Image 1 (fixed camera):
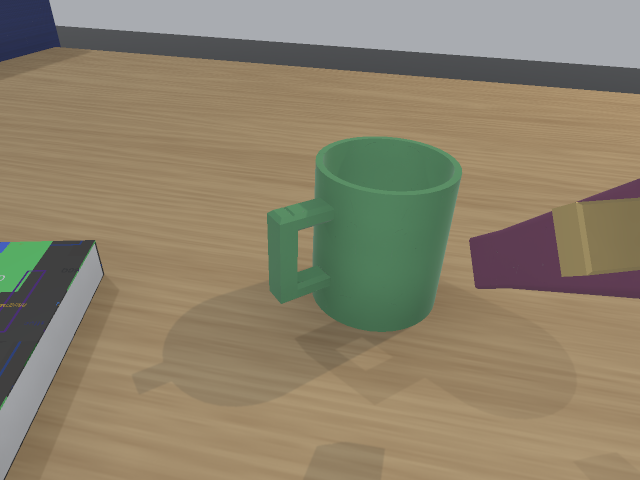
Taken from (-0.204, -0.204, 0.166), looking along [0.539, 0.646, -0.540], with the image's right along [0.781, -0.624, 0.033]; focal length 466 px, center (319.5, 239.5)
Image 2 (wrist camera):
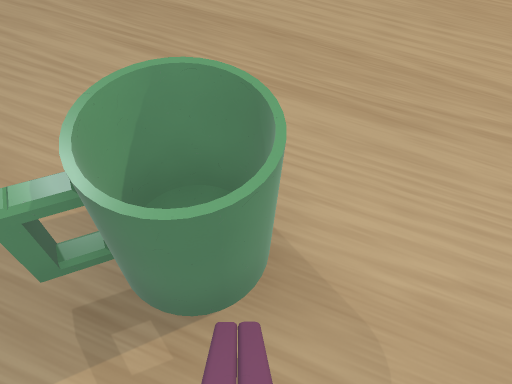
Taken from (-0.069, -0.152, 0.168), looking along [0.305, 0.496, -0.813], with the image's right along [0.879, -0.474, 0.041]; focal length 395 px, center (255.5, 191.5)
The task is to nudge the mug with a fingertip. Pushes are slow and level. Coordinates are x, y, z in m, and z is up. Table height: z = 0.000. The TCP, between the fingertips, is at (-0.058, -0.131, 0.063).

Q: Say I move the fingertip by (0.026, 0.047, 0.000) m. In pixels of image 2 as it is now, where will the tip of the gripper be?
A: (242, 185)

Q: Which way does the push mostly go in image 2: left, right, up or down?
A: up

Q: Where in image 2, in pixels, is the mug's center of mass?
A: (174, 208)

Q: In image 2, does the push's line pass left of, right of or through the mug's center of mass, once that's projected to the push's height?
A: Right of it

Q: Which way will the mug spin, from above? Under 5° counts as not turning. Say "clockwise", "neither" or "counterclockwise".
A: counterclockwise

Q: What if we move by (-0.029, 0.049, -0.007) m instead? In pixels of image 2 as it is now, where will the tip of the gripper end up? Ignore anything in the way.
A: (79, 258)

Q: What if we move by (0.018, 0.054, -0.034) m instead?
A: (216, 230)
